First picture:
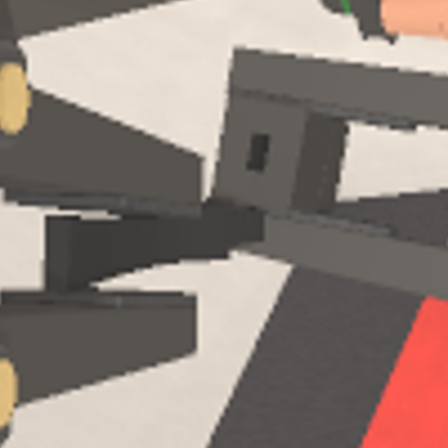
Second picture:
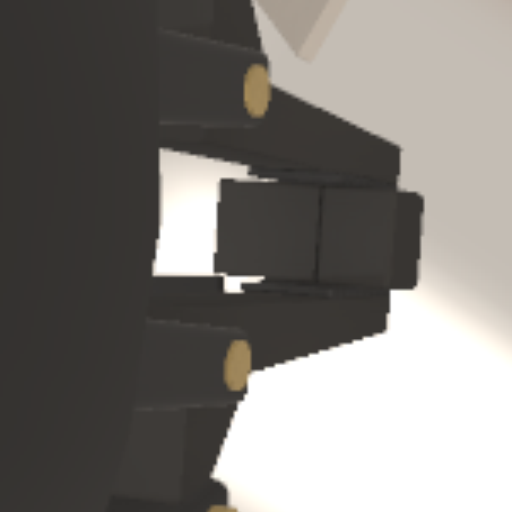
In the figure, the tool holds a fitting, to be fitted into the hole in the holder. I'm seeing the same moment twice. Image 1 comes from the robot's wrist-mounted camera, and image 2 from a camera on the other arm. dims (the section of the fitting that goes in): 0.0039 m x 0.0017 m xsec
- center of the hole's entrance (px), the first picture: (258, 152)
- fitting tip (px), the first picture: (258, 223)
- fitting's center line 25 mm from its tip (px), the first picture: (186, 234)
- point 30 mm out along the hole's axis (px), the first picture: (179, 137)
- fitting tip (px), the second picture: (221, 290)
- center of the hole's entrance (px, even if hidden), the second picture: (236, 227)
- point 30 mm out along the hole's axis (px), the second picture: (44, 213)
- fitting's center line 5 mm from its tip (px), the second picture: (188, 290)
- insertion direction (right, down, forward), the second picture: [0.94, 0.09, -0.34]
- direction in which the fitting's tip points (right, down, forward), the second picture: [0.93, 0.02, -0.37]
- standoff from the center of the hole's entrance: 0.6 mm
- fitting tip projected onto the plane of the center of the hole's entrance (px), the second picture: (225, 291)
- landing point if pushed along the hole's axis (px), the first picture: (259, 223)
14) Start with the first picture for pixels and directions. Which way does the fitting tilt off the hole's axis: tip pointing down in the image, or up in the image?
up
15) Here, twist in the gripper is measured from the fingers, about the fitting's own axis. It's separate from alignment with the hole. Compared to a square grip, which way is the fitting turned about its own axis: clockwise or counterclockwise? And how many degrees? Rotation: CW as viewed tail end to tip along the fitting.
Can't tell exactly from this view: probably between 13° clockwise and 20° counterclockwise. I'd look again from closer, or from another side.
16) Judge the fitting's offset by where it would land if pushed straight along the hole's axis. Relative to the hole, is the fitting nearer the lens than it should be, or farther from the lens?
Nearer
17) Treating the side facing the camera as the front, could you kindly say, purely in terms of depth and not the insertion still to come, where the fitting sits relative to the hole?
In front of it
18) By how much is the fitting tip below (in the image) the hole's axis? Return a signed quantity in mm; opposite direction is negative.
8.4
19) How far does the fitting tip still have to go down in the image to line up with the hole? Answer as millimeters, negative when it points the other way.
-8.4
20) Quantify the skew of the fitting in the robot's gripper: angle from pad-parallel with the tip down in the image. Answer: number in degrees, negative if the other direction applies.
-5
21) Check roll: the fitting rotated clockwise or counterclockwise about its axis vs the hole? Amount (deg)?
Hard to tell from this view: probably between 21° clockwise and 12° counterclockwise. A closer look or another angle would help.
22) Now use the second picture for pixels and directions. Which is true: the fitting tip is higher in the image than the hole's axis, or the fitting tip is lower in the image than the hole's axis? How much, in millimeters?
8.3 mm lower
